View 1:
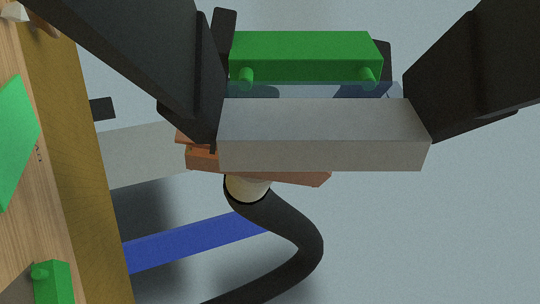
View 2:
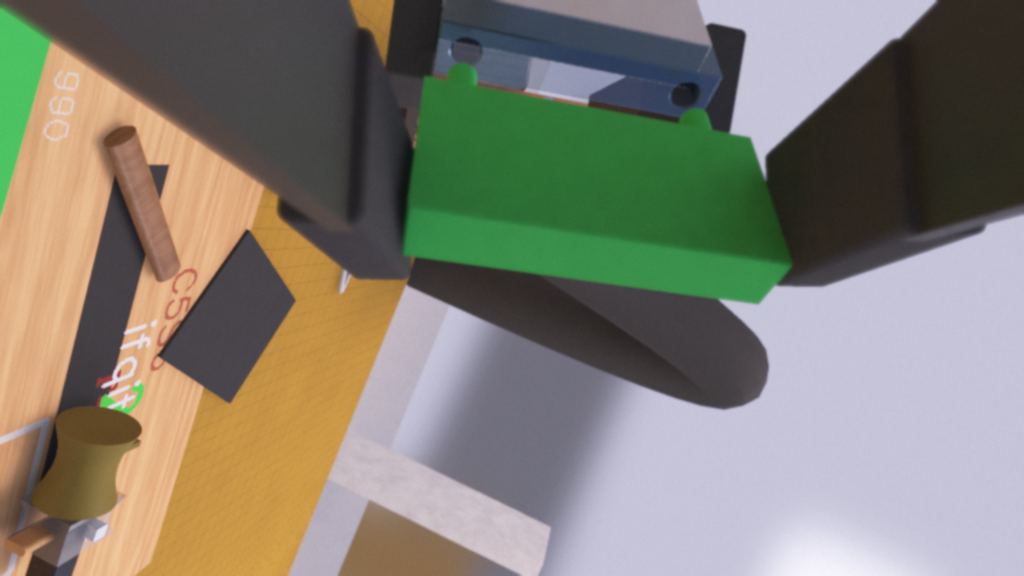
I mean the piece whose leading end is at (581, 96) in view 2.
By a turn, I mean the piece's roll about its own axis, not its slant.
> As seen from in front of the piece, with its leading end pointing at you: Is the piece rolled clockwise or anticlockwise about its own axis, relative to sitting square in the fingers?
Anticlockwise
